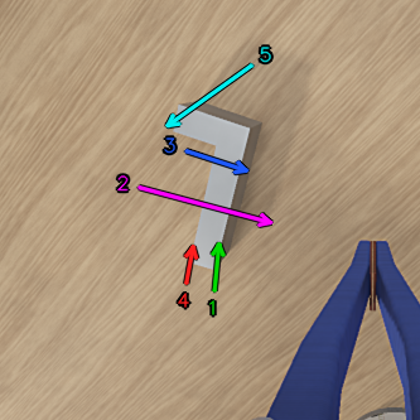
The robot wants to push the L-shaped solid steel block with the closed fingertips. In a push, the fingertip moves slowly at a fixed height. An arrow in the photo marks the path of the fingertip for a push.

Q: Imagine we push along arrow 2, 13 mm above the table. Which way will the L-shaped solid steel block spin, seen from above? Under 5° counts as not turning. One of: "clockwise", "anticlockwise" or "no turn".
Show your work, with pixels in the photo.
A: The push goes from (139, 187) to (270, 222).
In the photo, it goes mostly right.
The center of mass is at (222, 179).
The push's line passes below the center of mass.
Pushing right, below the center of mass, turns it counterclockwise.
Answer: anticlockwise
